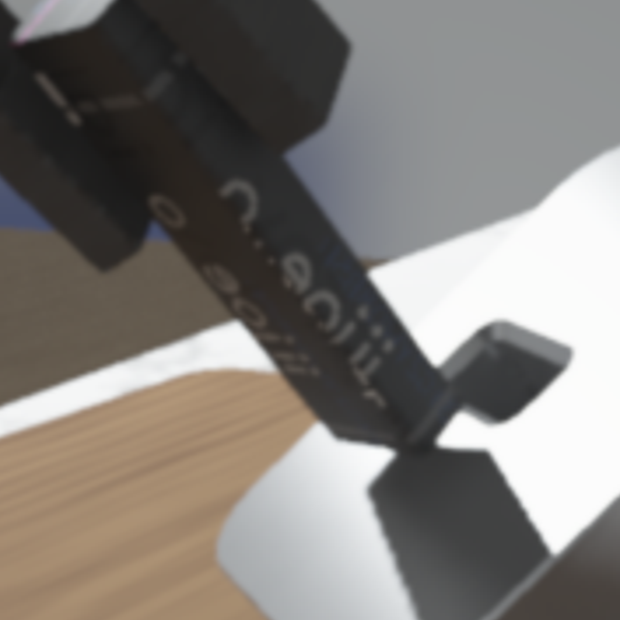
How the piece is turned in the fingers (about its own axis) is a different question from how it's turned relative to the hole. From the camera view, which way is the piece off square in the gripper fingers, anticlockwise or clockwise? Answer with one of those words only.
clockwise
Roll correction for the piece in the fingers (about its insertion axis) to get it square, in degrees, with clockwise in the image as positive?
-30°
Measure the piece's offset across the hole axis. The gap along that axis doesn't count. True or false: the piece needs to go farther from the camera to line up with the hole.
True
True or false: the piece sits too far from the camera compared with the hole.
False
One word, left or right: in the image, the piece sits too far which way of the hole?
left
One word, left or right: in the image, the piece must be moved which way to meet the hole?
right
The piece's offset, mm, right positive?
-14 mm
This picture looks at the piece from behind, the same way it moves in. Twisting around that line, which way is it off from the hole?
Counterclockwise.
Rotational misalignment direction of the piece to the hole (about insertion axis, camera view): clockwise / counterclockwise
counterclockwise
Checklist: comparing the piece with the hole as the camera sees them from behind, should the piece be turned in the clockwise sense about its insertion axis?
Yes
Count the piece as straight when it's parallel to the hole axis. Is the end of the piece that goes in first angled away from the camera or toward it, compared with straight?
away
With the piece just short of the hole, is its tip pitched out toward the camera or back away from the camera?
Back away from the camera
